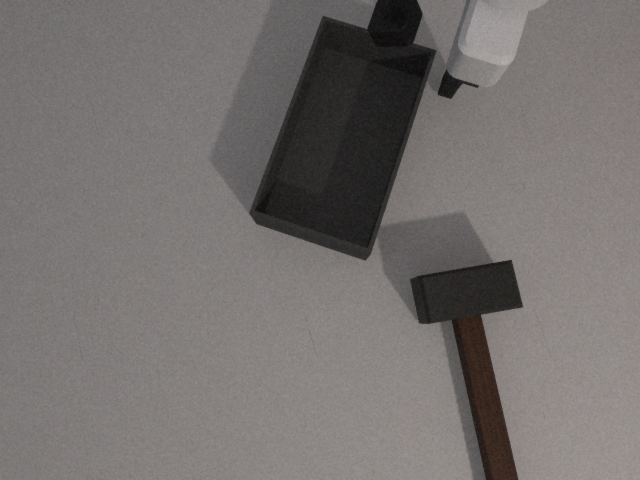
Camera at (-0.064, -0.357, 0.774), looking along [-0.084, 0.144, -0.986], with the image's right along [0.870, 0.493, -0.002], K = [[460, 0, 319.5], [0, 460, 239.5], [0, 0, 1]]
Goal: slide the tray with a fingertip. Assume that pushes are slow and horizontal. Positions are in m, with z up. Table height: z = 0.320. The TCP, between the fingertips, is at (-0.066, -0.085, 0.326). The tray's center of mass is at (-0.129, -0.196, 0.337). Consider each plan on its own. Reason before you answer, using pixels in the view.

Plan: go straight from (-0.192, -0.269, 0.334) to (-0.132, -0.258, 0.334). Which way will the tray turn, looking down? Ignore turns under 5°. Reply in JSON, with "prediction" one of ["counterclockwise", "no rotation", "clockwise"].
Center of mass: (344, 142)
Path: (253, 175) to (311, 194)
Looking along the push, its line passes 0.060 m right of the center of mass.
Pushing on the right turns it counterclockwise.
Answer: {"prediction": "counterclockwise"}

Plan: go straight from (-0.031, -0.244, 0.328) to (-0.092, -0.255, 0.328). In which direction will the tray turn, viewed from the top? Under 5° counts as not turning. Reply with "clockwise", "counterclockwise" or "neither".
Center of mass: (344, 142)
Path: (407, 233) to (347, 213)
Looking along the push, its line passes 0.066 m left of the center of mass.
Pushing on the left turns it clockwise.
Answer: clockwise

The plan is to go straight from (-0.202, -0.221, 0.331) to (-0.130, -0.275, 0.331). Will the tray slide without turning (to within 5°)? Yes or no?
Center of mass: (344, 142)
Path: (269, 131) to (304, 210)
Looking along the push, its line passes 0.064 m right of the center of mass.
Pushing on the right turns it counterclockwise.
Answer: No

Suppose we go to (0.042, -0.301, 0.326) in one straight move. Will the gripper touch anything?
Path of the gripper's tip: (447, 87) to (446, 321)
Height above the table: 0.006 m to 0.006 m
After 0.178 m, a finger hits the mallet at (460, 268).
Answer: Yes

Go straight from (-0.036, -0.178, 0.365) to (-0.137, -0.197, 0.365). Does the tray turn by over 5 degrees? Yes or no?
Center of mass: (344, 142)
Path: (443, 162) to (338, 128)
The line of the push goes through the center of mass.
That leaves almost no lever to turn it.
Answer: No
